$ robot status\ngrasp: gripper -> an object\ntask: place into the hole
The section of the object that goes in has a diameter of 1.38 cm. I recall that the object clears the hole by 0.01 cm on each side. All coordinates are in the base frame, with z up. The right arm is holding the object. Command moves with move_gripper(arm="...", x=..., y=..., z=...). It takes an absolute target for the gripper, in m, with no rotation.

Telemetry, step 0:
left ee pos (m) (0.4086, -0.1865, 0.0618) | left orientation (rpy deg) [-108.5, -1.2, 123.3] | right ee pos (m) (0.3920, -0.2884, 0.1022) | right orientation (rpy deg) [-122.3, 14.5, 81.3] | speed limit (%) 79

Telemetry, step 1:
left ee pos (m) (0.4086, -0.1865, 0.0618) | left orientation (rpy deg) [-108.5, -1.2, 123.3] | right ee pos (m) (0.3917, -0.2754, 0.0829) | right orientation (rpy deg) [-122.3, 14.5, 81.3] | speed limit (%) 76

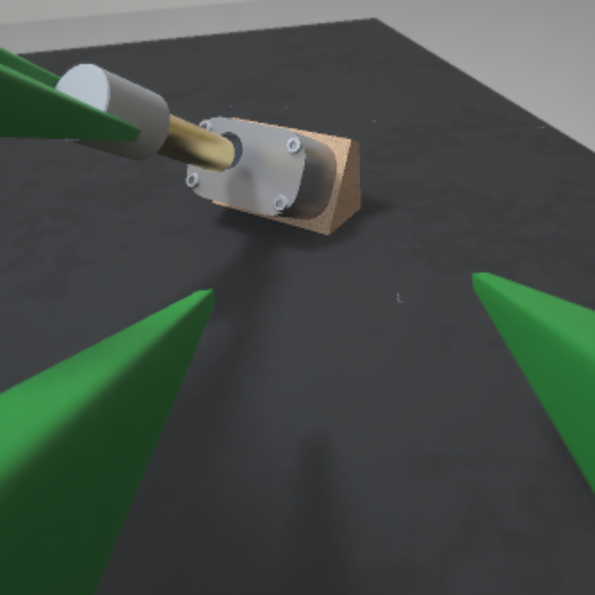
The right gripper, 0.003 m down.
move_gripper(arm="right", x=0.3917, y=-0.2754, z=0.0799)
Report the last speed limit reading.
76%
